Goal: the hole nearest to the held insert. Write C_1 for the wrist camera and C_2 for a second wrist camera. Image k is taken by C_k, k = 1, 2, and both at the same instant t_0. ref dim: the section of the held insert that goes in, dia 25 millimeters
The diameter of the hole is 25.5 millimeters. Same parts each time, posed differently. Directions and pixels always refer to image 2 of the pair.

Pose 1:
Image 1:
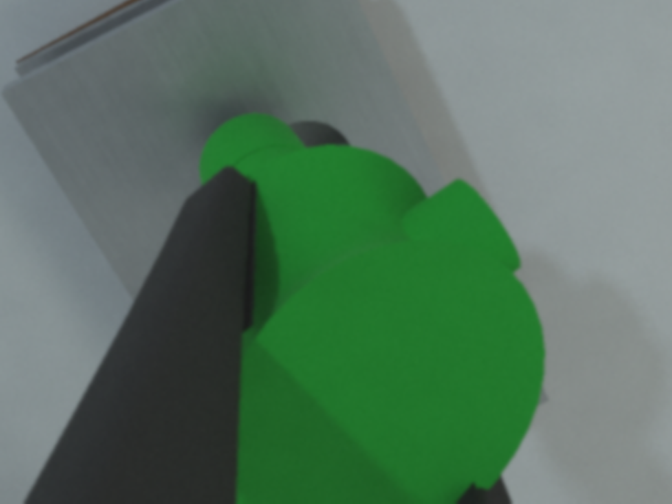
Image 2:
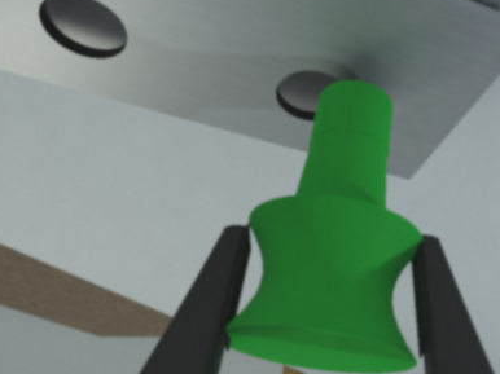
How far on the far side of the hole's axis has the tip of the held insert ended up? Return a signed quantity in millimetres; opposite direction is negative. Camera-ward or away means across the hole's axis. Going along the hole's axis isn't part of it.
-6.3
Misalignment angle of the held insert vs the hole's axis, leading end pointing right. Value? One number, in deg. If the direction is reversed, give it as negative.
5
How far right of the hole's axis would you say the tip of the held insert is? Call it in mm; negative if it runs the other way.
15.2
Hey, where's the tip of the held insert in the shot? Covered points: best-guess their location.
x=356, y=102

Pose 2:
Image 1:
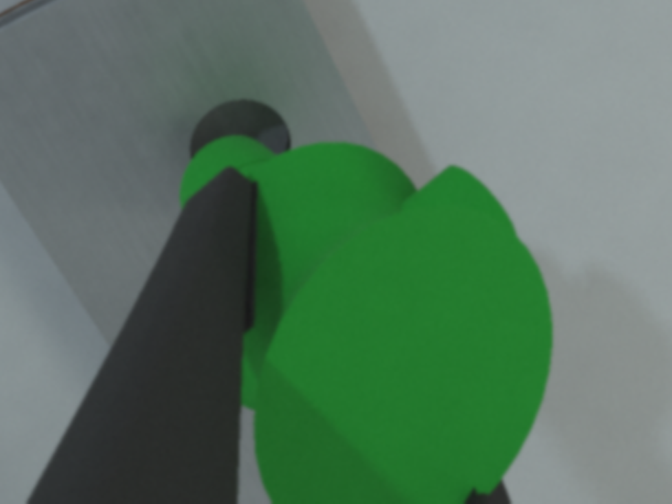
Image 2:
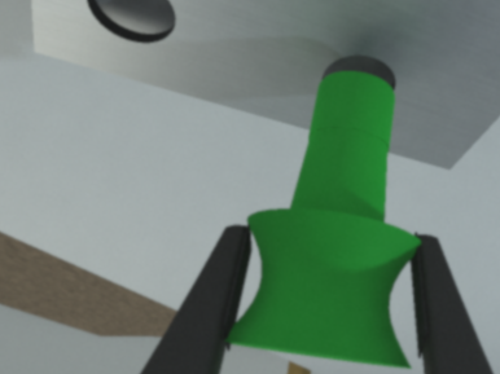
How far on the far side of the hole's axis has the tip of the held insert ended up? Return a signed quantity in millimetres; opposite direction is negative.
-6.2
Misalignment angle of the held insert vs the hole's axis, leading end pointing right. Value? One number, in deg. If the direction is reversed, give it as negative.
6
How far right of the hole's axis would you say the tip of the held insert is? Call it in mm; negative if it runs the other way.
-0.5
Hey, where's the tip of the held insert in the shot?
x=357, y=90

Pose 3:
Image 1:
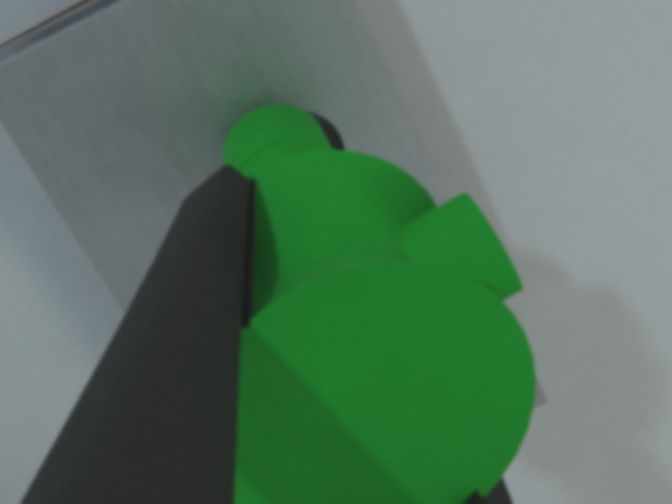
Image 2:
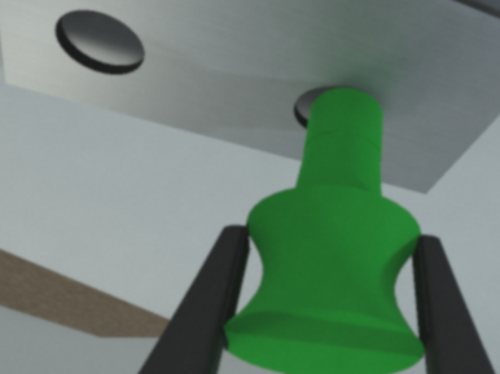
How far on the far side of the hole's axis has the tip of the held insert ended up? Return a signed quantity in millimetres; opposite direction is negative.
-1.4
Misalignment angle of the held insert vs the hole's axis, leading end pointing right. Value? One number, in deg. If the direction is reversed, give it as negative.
2
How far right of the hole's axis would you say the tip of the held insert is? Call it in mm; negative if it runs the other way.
5.7
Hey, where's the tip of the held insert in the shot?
x=347, y=112
